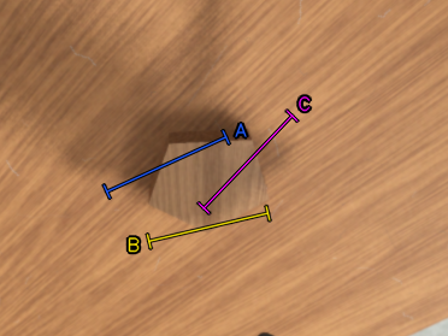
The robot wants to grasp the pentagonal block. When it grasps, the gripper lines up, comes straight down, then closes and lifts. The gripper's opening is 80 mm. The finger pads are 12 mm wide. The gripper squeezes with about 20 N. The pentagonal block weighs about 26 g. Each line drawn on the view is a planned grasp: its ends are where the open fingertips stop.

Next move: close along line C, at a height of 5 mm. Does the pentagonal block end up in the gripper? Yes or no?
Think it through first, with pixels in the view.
Open fingertips: [203, 208] and [292, 115]
Way in: a finger hits the pentagonal block at [196, 215].
Answer: No
